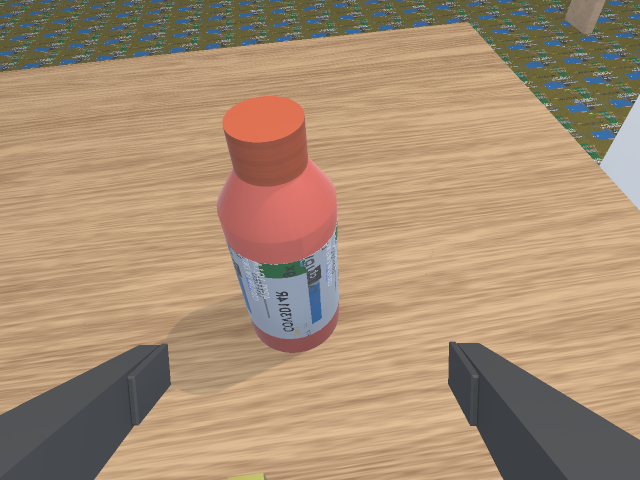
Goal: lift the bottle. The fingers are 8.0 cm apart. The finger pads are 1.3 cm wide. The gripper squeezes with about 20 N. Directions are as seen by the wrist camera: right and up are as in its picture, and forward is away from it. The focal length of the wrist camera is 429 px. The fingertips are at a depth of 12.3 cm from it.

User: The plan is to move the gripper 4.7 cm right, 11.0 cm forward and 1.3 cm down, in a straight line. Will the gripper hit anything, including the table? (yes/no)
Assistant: yes
